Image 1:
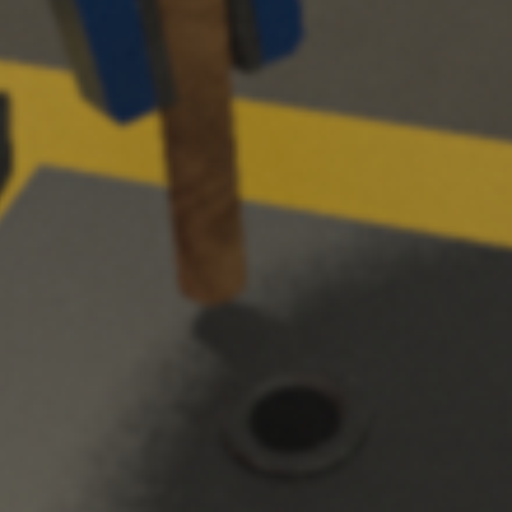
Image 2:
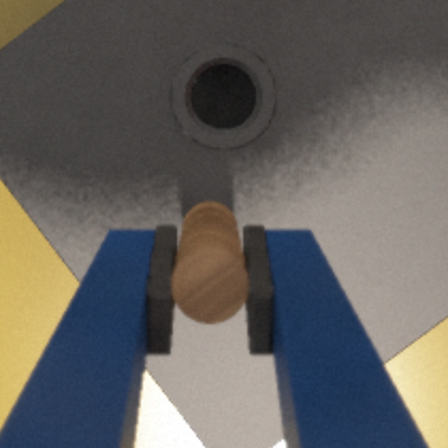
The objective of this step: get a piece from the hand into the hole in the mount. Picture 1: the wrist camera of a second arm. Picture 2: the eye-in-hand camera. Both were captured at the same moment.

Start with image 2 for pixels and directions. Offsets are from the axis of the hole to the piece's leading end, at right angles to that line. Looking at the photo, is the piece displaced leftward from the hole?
Yes

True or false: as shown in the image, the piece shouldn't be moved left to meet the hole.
True

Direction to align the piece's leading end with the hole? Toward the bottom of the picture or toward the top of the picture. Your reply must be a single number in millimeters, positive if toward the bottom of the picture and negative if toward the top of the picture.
-18.8

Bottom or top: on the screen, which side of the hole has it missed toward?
bottom

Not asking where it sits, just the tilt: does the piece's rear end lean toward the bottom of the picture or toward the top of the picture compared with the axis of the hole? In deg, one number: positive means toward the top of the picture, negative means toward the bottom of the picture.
0
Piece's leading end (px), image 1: [212, 280]
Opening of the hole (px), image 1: [293, 412]
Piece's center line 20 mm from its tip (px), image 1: [198, 137]
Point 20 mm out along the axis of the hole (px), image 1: [284, 267]
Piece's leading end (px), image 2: [210, 228]
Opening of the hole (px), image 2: [223, 96]
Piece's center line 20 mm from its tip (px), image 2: [210, 248]
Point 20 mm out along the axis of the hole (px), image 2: [225, 97]
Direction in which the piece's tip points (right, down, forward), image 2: [0.00, -0.04, 1.00]
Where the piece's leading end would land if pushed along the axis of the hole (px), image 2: [210, 225]
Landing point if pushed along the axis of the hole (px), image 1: [215, 306]

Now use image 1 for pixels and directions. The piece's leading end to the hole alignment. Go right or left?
Right
